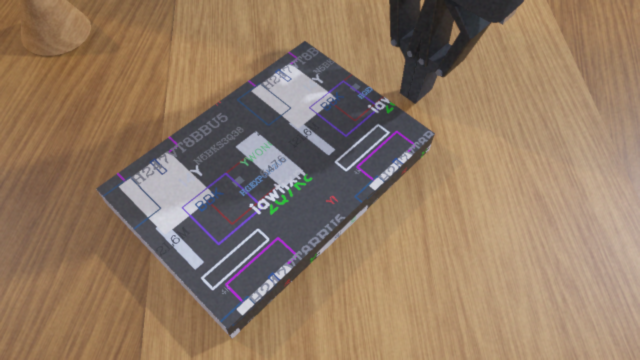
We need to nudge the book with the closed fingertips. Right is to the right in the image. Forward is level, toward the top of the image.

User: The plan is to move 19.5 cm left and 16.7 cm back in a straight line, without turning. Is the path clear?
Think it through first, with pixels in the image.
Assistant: Path of the gripper's tip: [416, 90] to [121, 296]
Height above the table: 0.8 cm to 0.8 cm
After 2.2 cm, a finger hits the book at [387, 113].
Answer: No
